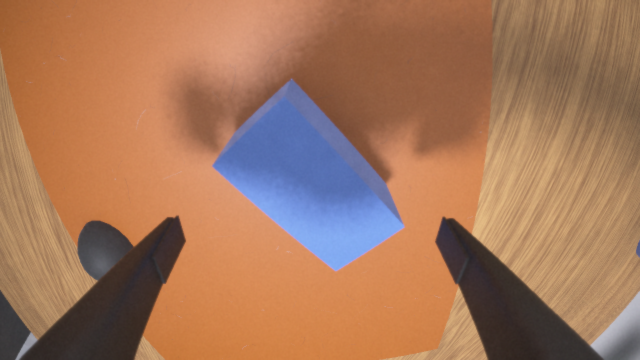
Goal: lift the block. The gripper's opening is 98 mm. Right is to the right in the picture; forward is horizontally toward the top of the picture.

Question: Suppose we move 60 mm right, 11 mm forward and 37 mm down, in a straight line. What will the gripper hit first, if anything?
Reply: The block

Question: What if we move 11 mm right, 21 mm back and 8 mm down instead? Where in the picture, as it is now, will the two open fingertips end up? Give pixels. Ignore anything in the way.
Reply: (223, 256) and (443, 254)

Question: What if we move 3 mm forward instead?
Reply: (180, 222) and (440, 223)

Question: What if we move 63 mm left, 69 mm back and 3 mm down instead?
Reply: (126, 311) and (287, 330)

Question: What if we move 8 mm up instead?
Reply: (175, 240) and (445, 241)

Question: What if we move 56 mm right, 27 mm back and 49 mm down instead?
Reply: (324, 211) and (482, 208)

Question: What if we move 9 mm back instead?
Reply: (188, 246) and (433, 247)

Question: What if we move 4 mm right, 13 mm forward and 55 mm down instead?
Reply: (222, 141) and (411, 143)
